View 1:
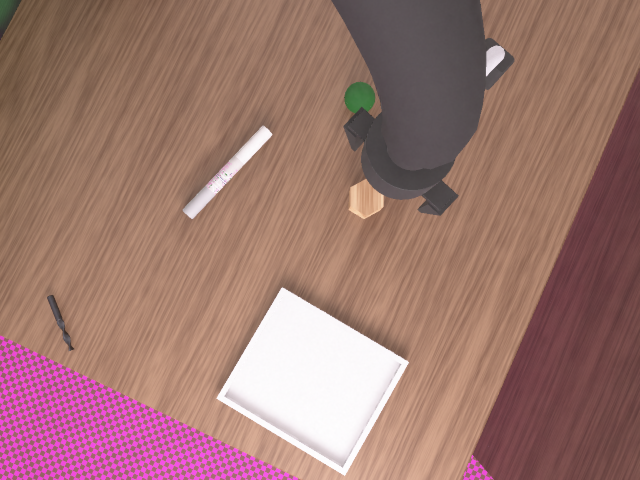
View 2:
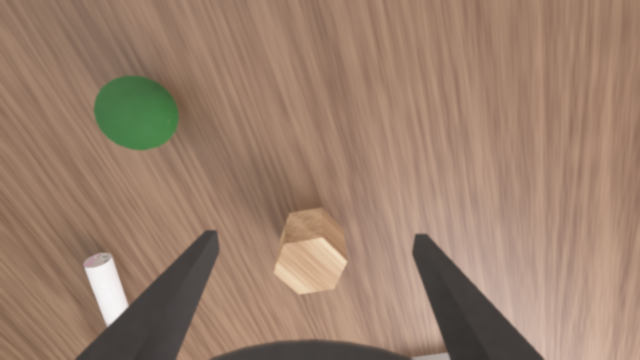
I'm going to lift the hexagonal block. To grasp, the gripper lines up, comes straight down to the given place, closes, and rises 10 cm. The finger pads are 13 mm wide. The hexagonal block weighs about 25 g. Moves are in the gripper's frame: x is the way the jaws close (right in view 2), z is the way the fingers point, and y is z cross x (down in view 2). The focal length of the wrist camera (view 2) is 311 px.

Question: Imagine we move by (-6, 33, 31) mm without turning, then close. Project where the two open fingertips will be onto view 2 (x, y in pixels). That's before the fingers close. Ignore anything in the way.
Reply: (230, 253) and (383, 256)

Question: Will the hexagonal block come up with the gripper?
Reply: Yes

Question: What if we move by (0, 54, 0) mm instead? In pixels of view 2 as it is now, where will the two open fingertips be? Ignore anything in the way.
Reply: (229, 320) and (399, 322)

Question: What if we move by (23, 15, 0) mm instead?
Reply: (266, 265) and (453, 268)

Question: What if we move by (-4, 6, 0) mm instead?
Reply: (211, 249) and (403, 252)

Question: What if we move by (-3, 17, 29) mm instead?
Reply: (231, 235) and (391, 237)

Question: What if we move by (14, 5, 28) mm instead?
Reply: (258, 218) and (423, 221)

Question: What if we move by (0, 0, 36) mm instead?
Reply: (236, 204) and (397, 206)

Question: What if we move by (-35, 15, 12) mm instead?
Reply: (163, 248) and (338, 251)
